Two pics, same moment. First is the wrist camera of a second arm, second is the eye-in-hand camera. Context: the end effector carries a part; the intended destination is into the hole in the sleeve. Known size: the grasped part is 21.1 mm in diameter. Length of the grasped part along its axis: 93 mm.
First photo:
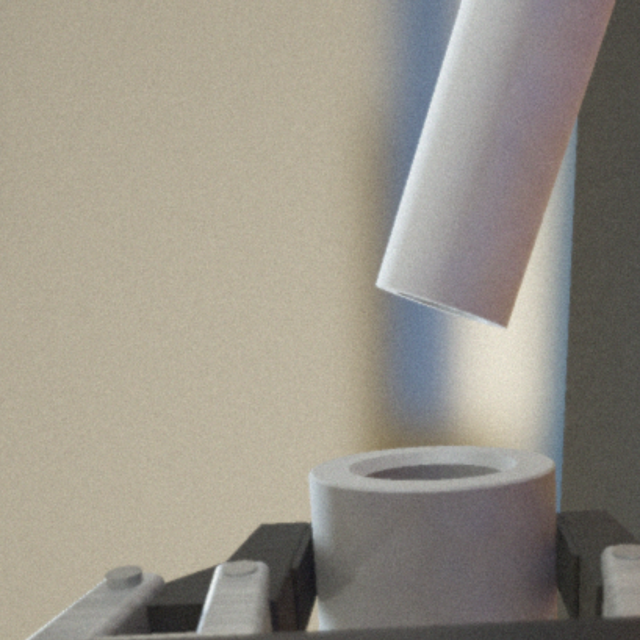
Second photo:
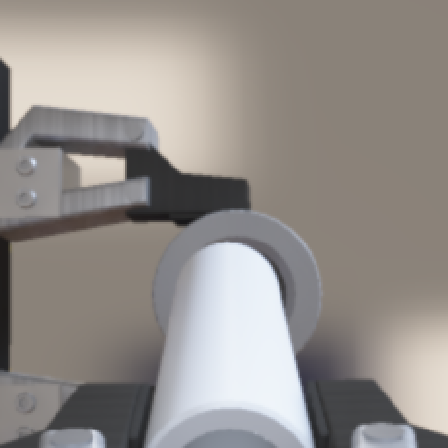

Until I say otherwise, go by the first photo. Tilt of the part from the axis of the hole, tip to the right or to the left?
Left

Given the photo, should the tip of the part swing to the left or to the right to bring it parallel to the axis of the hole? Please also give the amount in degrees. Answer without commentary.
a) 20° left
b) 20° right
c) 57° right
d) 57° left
b

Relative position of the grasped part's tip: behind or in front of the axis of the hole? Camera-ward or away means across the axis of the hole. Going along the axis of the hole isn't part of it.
In front

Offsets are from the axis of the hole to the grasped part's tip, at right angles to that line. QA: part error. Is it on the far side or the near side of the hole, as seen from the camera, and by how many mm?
Near side, 2.0 mm

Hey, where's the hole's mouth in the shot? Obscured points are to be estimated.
(433, 464)

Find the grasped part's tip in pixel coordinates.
(442, 307)

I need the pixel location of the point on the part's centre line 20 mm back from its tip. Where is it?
(482, 178)

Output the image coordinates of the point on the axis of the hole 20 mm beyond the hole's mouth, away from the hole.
(428, 338)

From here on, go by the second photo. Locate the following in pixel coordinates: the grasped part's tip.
(227, 293)

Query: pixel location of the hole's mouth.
(237, 294)

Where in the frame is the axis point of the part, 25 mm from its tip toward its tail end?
(227, 326)

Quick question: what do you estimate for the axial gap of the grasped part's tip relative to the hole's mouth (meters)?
0.0247

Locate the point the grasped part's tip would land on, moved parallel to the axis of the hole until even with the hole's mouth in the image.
(228, 304)

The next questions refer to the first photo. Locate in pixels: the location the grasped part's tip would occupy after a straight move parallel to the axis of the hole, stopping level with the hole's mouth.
(447, 465)

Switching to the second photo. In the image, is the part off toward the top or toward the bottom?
Bottom

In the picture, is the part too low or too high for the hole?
It's too low in the picture.

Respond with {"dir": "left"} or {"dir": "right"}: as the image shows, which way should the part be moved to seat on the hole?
{"dir": "right"}
